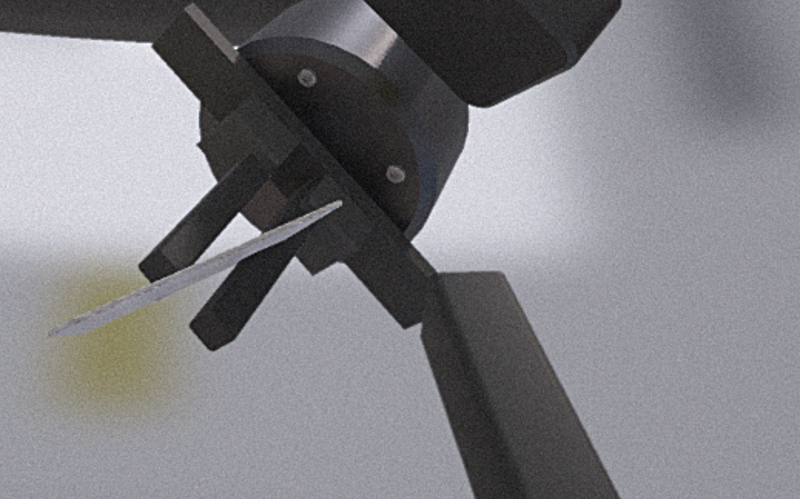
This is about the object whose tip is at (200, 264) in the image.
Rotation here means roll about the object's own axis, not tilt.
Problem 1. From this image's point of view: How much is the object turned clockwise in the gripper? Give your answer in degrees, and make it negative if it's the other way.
+20

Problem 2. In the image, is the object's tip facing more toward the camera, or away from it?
toward
